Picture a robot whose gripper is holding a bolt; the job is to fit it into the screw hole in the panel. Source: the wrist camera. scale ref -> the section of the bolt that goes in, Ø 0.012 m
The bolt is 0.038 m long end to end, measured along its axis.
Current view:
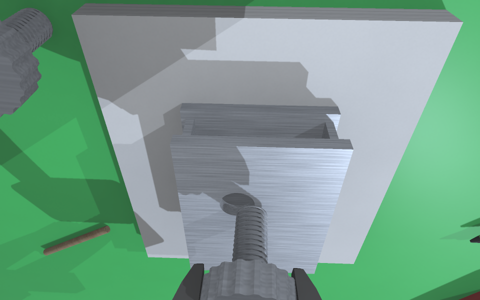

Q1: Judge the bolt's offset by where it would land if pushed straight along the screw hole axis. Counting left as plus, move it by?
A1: 6 mm

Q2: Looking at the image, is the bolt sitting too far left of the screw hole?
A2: No

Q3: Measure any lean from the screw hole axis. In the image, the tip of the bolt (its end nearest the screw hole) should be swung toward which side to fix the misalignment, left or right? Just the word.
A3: left

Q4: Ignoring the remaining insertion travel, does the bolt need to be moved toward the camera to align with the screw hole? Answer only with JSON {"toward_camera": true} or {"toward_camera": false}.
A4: {"toward_camera": true}
